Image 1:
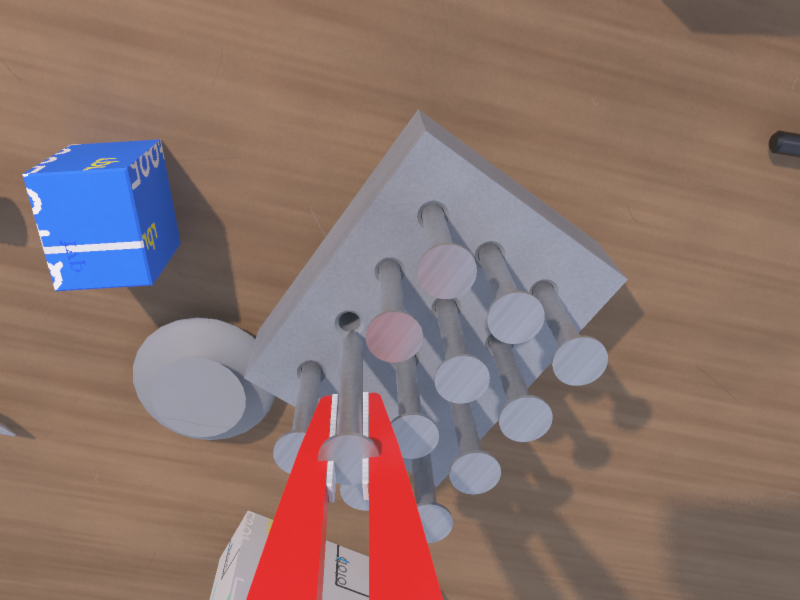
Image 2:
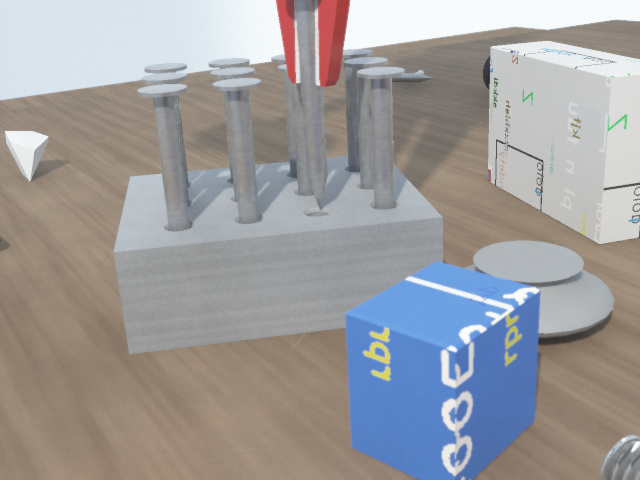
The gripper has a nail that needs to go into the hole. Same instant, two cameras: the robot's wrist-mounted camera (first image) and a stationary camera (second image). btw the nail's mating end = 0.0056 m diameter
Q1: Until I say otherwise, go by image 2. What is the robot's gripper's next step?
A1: Move the nail 0.6 mm left and 1.6 mm towards the camera. Then guide it straight in.
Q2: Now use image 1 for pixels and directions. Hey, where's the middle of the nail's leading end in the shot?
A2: (352, 330)
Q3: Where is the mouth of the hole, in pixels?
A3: (349, 323)
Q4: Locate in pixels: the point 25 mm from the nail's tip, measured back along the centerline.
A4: (351, 379)
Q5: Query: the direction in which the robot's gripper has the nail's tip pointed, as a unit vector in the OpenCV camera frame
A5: [-0.05, -0.42, 0.90]
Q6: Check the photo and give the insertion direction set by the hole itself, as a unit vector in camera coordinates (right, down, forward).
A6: [-0.04, -0.42, 0.91]
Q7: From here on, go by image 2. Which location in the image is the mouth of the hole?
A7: (317, 211)
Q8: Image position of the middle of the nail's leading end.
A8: (319, 205)
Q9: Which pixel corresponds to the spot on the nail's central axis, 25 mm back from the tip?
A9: (313, 115)
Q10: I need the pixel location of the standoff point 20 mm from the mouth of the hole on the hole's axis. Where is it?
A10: (313, 140)
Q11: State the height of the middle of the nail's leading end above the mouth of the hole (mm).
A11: 1.2
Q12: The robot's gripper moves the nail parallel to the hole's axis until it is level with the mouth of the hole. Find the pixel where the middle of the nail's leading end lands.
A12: (319, 209)
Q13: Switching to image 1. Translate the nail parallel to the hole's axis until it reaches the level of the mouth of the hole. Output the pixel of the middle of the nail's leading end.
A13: (352, 328)
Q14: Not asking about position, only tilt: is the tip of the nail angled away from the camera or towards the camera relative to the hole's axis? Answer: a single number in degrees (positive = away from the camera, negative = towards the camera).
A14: 0
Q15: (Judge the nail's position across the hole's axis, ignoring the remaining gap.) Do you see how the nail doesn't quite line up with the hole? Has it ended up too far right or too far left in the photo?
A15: It's ended up too far right.
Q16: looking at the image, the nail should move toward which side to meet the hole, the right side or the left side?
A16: the left side
